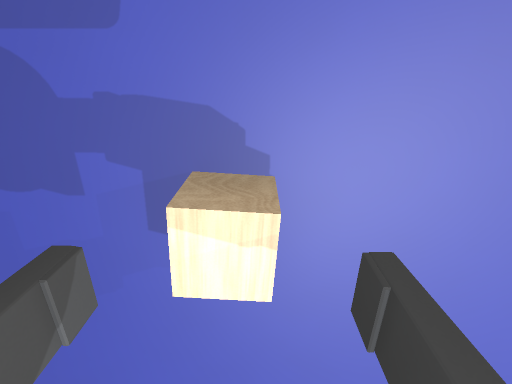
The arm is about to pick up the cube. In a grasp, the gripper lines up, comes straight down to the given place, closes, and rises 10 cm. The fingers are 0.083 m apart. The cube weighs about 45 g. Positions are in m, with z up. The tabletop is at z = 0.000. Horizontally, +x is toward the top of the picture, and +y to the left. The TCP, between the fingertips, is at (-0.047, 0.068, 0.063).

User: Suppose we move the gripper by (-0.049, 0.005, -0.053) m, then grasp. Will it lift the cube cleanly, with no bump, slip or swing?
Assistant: No.

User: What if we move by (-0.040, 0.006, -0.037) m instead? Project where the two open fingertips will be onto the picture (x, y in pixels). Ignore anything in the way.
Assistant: (141, 289) and (307, 293)

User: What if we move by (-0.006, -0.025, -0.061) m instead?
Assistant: (207, 208) and (363, 211)

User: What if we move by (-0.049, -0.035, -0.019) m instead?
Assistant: (219, 334) and (403, 338)

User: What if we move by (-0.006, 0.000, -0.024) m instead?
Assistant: (129, 248) and (333, 252)

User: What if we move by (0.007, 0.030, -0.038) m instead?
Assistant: (69, 205) and (260, 209)

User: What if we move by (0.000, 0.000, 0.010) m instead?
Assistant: (70, 301) and (367, 307)
